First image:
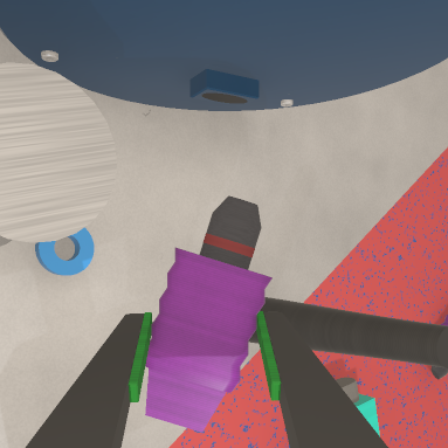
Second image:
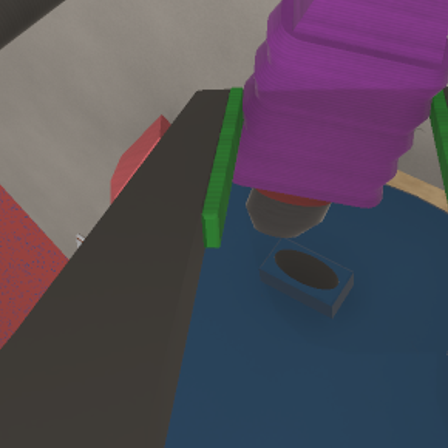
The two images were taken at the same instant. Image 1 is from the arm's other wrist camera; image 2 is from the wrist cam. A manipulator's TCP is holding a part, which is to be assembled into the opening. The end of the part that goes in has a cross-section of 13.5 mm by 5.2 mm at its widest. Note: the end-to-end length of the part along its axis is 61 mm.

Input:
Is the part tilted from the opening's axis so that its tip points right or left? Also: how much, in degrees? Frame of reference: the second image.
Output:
left, 18°
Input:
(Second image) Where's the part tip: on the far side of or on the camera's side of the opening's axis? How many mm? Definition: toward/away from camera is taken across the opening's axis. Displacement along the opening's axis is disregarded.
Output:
camera's side, 9.8 mm
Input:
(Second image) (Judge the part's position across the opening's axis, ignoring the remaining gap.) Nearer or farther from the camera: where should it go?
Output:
farther
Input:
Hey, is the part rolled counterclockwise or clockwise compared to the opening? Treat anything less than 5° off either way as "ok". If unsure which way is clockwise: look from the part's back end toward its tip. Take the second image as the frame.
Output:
counterclockwise
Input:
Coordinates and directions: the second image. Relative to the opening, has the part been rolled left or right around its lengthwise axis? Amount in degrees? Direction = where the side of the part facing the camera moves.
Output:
right, 30°
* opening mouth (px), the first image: (225, 98)
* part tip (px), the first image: (243, 200)
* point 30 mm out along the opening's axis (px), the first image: (226, 206)
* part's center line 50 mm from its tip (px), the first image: (186, 380)
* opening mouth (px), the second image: (306, 269)
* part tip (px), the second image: (276, 229)
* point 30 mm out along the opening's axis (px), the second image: (300, 180)
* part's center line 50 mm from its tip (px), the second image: (370, 23)
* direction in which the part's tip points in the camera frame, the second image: [-0.30, 0.70, 0.64]
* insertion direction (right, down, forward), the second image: [0.01, 0.72, 0.70]
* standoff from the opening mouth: 29.8 mm
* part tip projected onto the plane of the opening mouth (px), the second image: (285, 315)
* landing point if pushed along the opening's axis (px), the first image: (242, 85)
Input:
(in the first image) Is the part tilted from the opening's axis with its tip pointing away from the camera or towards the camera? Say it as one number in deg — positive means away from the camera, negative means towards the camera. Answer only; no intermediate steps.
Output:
0
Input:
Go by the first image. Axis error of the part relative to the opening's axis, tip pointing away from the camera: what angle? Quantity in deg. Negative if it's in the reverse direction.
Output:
0
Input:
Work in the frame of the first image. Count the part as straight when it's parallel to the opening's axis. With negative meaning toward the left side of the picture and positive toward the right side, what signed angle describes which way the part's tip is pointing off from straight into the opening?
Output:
+18°
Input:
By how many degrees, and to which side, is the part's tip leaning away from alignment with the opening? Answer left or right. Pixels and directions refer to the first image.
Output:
18 degrees, right
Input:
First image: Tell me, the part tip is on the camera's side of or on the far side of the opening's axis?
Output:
camera's side
